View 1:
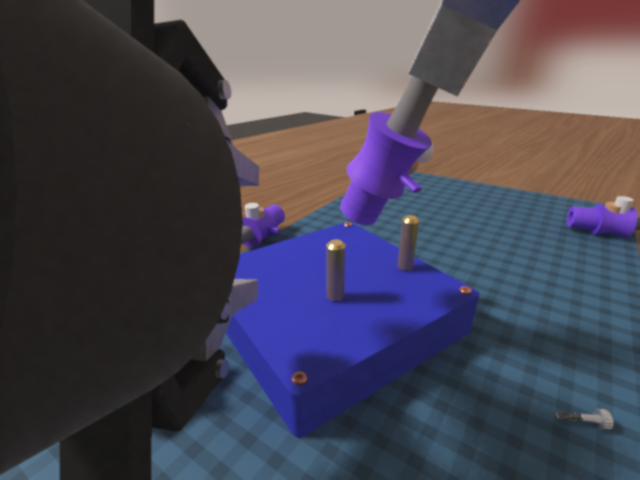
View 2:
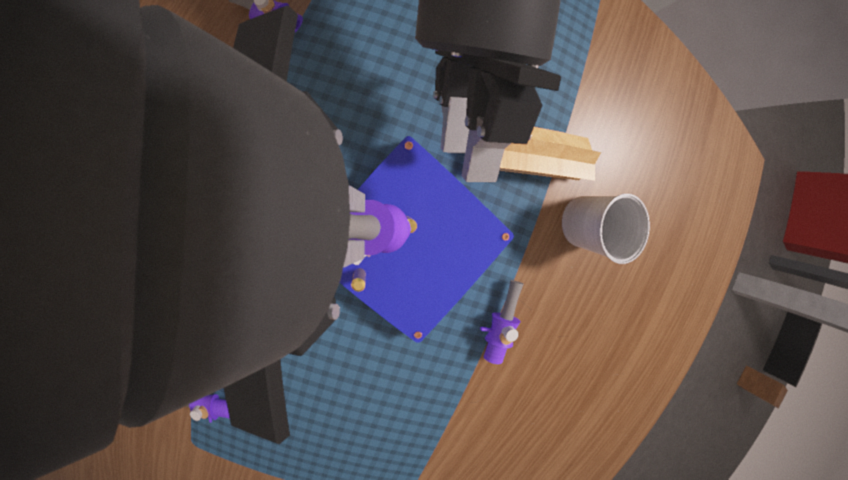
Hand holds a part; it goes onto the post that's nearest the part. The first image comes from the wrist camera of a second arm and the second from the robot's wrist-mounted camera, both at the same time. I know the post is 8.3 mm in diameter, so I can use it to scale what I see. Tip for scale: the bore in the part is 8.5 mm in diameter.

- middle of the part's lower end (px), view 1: (358, 212)
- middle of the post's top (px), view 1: (336, 242)
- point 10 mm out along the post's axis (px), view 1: (336, 221)
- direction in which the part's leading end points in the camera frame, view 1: [-0.33, 0.71, 0.63]
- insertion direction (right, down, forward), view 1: [0.01, 0.88, 0.48]
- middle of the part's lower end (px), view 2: (396, 229)
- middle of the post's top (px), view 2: (410, 226)
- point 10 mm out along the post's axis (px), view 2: (412, 228)
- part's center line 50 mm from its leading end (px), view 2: (355, 226)
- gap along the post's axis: 14.7 mm
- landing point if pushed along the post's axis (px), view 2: (394, 226)
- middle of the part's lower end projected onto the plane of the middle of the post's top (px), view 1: (357, 244)

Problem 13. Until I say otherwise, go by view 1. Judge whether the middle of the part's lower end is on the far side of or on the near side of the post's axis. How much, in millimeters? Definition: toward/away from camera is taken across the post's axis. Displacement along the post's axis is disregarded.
near side, 1.7 mm

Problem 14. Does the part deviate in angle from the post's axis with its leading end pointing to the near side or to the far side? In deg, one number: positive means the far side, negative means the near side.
12

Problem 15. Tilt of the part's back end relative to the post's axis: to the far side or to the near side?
near side

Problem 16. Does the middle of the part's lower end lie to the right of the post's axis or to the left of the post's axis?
right

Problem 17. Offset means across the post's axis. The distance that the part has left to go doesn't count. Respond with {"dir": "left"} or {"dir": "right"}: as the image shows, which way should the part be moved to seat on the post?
{"dir": "left"}

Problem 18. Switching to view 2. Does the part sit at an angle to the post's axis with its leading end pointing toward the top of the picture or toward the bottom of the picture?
down

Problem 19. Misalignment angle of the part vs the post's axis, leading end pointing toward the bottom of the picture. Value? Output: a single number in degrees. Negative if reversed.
7
